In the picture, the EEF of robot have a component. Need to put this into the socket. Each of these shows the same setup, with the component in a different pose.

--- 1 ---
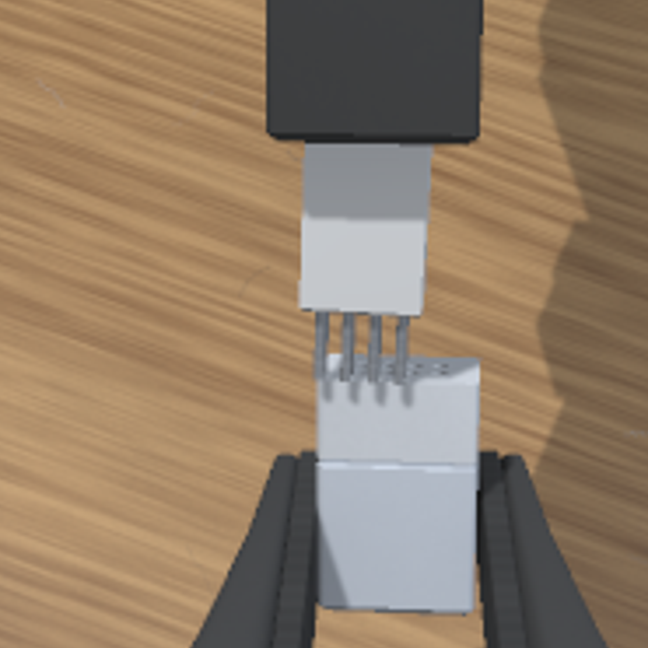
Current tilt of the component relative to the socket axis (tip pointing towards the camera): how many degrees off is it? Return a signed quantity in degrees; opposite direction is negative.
-1
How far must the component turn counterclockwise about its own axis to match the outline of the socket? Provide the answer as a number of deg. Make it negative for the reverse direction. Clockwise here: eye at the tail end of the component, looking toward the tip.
0
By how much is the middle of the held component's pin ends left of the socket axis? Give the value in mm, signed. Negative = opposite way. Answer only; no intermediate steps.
4.0
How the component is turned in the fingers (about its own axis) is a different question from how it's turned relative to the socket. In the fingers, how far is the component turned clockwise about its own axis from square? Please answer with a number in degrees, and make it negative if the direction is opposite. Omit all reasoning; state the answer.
0
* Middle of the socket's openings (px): (401,368)
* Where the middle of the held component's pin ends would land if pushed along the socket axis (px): (360,381)
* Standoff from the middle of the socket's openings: 0.3 mm

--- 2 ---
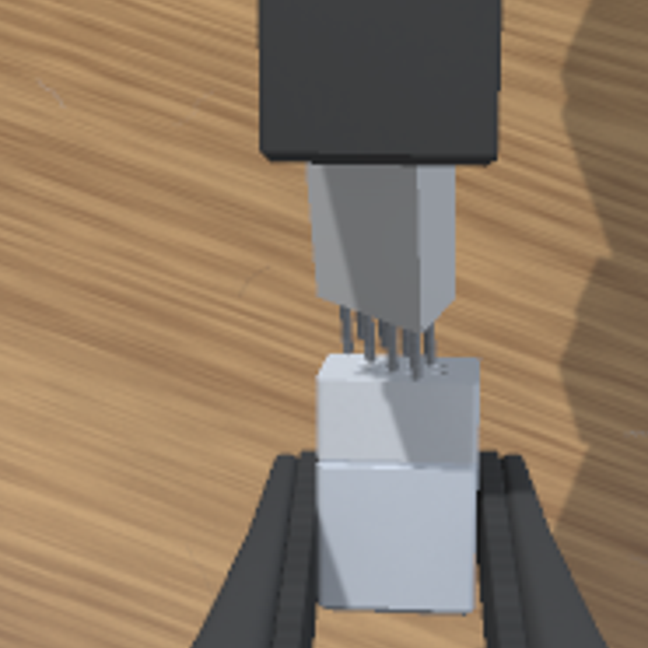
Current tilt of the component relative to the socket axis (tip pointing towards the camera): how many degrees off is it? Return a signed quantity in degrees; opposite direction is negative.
-27
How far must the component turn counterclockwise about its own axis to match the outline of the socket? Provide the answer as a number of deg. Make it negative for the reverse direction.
28
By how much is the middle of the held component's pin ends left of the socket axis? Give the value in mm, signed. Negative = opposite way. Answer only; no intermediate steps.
1.2
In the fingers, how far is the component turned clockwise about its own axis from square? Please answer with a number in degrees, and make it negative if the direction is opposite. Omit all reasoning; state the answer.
28
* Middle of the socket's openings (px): (401,368)
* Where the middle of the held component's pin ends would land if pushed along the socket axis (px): (388,379)
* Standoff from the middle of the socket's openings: 2.3 mm

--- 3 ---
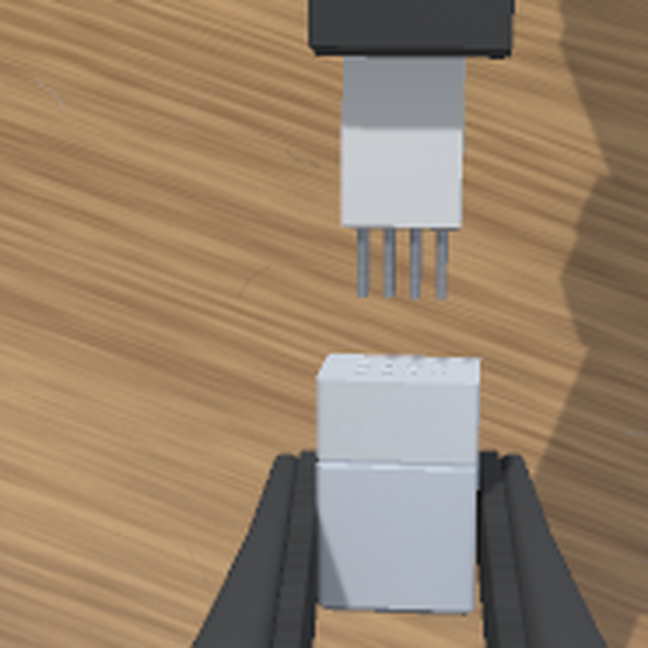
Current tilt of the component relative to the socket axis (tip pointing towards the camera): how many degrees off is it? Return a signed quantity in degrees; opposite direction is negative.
0
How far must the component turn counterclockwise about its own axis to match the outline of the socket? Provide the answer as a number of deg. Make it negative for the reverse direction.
0
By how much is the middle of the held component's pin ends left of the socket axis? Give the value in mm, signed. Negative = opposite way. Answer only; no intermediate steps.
0.0
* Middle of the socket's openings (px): (401,368)
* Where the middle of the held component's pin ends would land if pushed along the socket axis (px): (401,368)
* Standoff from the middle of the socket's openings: 7.4 mm

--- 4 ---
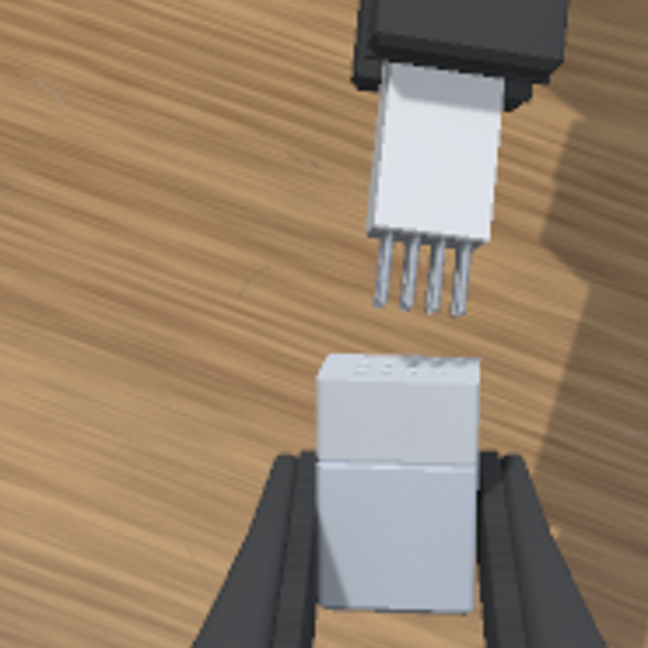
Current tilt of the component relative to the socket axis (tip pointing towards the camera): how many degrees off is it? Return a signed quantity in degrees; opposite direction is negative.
19
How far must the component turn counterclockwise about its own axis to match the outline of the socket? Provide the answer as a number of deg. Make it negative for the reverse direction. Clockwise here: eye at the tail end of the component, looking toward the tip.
-12
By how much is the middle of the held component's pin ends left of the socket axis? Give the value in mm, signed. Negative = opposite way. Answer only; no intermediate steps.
-1.7
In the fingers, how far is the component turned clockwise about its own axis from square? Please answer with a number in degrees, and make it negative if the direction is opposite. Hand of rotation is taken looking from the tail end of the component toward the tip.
0
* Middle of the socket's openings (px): (401,368)
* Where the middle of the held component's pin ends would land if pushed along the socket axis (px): (417,373)
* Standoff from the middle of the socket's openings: 6.3 mm

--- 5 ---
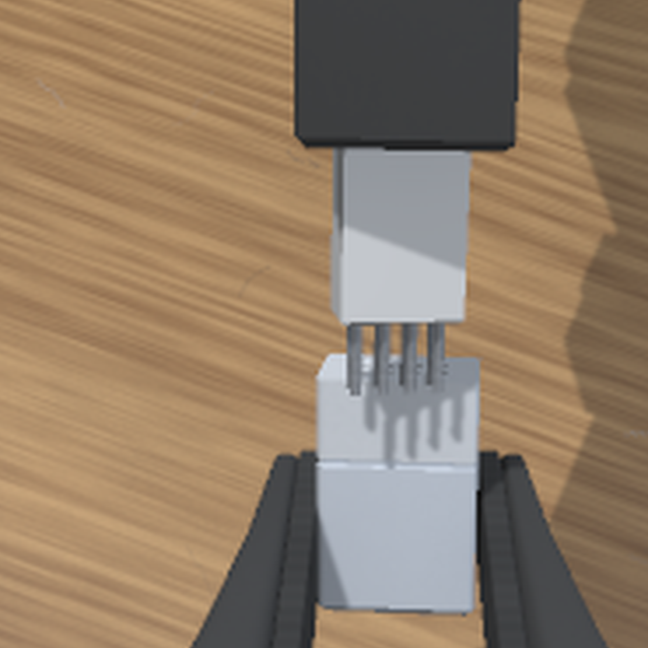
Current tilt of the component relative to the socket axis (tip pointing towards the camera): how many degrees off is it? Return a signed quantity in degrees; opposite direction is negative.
-1
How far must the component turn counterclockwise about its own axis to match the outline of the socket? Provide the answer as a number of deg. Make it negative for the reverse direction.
-15
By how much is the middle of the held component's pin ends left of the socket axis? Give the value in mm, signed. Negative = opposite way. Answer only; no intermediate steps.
0.6
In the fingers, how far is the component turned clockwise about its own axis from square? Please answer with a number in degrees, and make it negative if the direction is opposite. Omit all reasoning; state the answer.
-15
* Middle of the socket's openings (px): (401,368)
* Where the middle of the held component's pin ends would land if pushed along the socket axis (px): (394,392)
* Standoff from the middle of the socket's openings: 0.2 mm

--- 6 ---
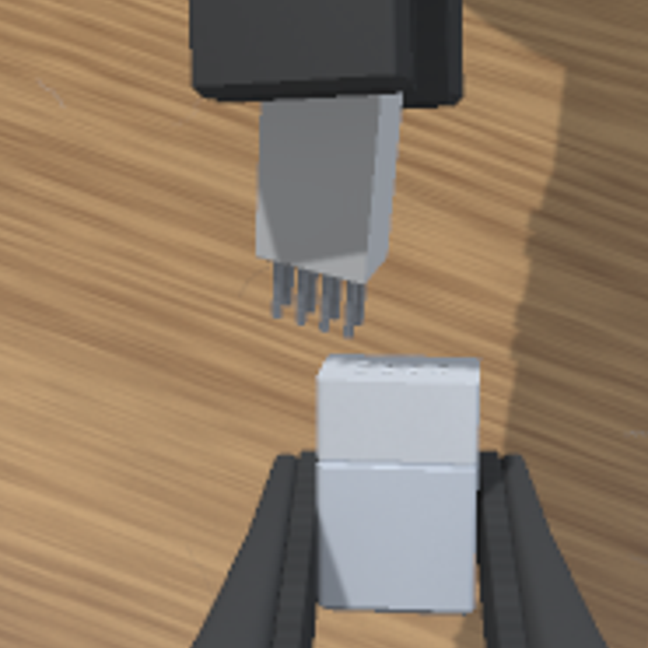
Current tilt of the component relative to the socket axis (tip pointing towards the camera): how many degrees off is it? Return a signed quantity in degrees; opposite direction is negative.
-19
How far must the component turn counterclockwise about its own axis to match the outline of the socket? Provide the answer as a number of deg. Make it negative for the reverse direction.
15
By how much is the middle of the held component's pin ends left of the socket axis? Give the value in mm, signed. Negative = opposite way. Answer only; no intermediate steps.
8.3
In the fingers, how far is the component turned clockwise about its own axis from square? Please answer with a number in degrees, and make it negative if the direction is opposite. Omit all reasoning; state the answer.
-2
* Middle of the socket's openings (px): (401,368)
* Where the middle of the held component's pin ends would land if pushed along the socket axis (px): (317,366)
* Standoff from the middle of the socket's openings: 4.7 mm

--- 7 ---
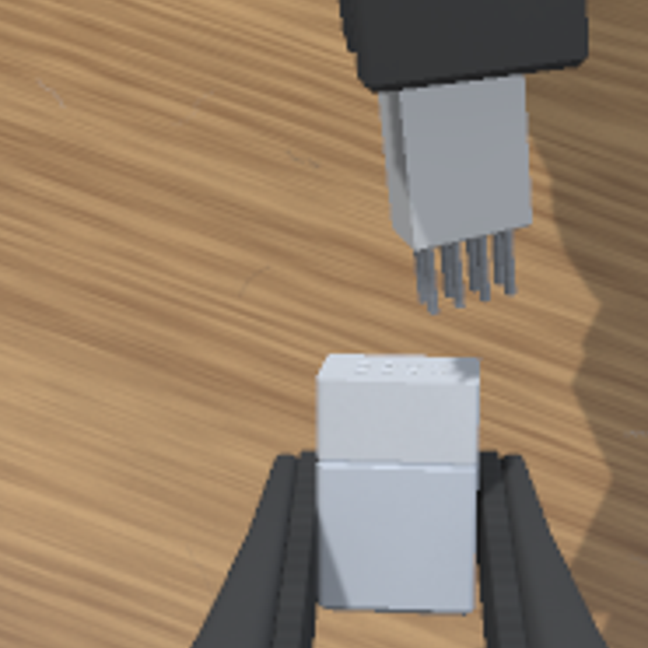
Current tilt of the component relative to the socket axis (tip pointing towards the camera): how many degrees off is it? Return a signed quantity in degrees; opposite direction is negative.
-14
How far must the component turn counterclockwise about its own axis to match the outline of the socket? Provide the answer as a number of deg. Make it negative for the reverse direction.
-22
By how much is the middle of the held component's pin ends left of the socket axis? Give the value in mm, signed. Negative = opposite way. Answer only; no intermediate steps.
-6.2
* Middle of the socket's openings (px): (401,368)
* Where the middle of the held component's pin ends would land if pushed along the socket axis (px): (465,387)
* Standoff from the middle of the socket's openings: 8.6 mm
